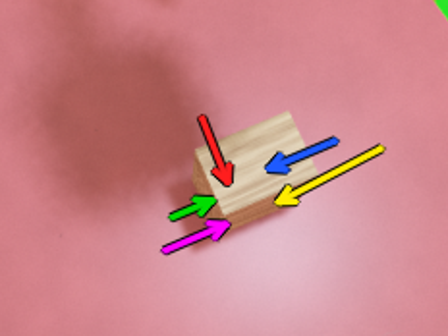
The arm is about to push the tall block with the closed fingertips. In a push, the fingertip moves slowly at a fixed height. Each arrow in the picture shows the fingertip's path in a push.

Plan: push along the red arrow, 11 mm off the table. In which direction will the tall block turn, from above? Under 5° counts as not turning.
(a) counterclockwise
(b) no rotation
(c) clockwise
a
